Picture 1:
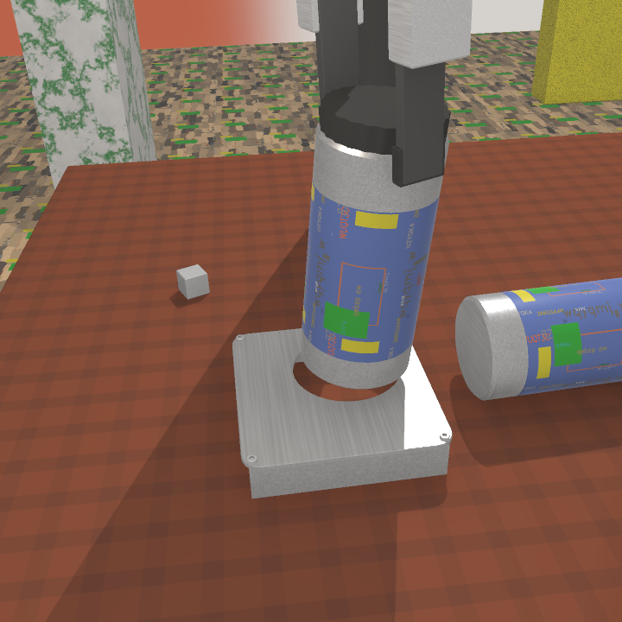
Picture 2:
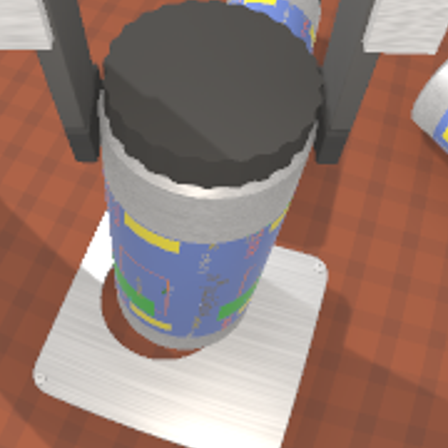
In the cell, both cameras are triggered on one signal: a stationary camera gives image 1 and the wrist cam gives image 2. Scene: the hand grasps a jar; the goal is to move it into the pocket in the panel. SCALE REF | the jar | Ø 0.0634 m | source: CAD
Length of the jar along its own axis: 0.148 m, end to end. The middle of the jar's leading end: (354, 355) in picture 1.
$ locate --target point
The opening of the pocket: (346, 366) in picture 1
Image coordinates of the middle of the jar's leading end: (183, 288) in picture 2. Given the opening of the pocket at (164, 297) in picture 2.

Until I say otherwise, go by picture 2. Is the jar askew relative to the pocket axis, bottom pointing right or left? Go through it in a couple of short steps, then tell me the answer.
Bottom at (183, 288)
50 mm back along its center line: (190, 240)
If it were straight, that would be at (179, 246)
The difference has a component of 11.7 px right
At about 2.49 px/mm, that's 11.7 / 2.49 = 4.7 mm
Its upper end leans asin(4.7 / 50) = 5° that way, so its bottom points left
Final answer: left

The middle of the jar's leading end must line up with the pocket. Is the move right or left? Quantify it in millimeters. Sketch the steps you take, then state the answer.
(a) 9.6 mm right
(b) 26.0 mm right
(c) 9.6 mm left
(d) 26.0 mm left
Bottom at (183, 288), pocket at (164, 297)
Gap along the axis ≈ 14.7 mm
Pushed straight in, it lands at (184, 297)
Its miss has a component of 19.3 px right
Scale that way ≈ 2.01 px/mm
Offset = 19.3 / 2.01 = 9.6 mm
Final answer: c

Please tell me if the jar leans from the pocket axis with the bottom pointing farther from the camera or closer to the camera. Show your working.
Bottom at (183, 288)
50 mm back along its center line: (190, 240)
If it were straight, that would be at (179, 246)
The difference has a component of 5.2 px farther from the camera
At about 2.27 px/mm, that's 5.2 / 2.27 = 2.3 mm
Its upper end leans asin(2.3 / 50) = 3° that way, so its bottom points closer to the camera
Final answer: closer

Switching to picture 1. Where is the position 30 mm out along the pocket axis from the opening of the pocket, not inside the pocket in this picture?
(346, 325)

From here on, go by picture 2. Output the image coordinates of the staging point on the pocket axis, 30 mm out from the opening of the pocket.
(160, 276)

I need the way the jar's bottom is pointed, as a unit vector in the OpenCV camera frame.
[-0.11, 0.66, 0.75]

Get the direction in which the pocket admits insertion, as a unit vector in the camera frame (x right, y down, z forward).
[-0.03, 0.61, 0.79]

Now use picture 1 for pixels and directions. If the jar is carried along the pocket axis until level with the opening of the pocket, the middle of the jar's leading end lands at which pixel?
(354, 375)
